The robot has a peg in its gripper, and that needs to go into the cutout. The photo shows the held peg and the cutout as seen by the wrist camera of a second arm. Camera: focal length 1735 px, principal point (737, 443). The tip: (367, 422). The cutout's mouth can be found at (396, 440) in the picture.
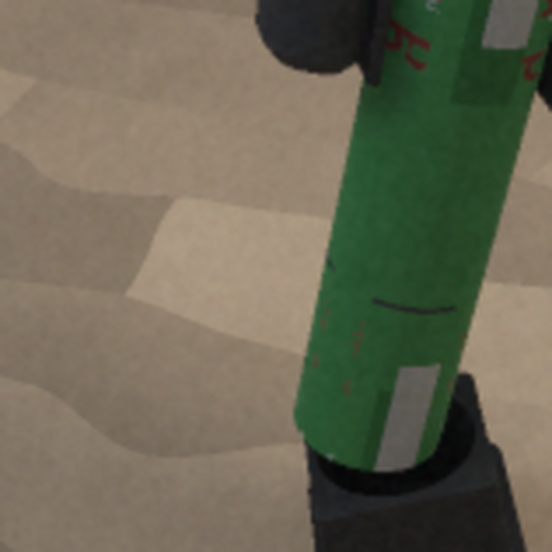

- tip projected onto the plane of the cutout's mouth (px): (372, 442)
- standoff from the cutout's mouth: 0.0034 m
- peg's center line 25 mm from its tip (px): (405, 266)
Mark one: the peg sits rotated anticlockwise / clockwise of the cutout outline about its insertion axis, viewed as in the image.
clockwise
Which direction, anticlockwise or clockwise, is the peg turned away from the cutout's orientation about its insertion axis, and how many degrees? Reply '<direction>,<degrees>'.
clockwise,8
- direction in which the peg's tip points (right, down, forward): [-0.31, 0.75, 0.59]
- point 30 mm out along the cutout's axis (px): (353, 255)
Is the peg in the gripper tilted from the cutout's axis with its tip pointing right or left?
left
